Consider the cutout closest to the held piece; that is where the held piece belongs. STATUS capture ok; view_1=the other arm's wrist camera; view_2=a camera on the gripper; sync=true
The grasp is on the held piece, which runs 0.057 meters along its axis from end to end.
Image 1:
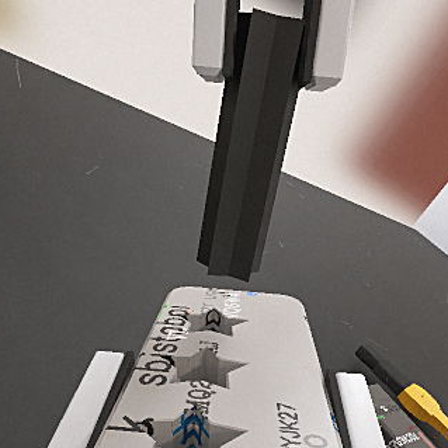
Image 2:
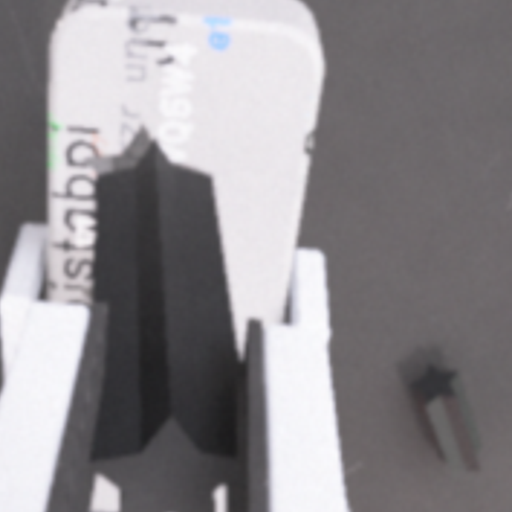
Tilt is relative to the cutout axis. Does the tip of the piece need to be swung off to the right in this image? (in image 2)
Yes.
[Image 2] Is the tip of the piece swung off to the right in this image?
No.
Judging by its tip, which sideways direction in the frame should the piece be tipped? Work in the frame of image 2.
Right
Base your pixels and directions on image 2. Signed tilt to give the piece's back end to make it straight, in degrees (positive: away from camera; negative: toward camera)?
-1.6°
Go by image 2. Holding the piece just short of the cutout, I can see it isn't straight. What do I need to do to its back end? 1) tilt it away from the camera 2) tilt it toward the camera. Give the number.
2
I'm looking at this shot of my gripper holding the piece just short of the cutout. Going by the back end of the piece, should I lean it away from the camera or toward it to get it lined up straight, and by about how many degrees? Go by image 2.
Toward the camera, 1.6°
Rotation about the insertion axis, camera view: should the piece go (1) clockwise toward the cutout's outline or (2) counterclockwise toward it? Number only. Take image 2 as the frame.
1
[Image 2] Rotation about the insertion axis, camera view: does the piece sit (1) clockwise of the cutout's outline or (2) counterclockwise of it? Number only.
2
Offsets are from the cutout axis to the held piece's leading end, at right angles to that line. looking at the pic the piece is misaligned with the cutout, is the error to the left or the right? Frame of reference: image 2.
to the right
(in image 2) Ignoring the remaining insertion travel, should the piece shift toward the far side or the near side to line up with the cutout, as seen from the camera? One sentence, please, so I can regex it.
It should shift toward the far side.
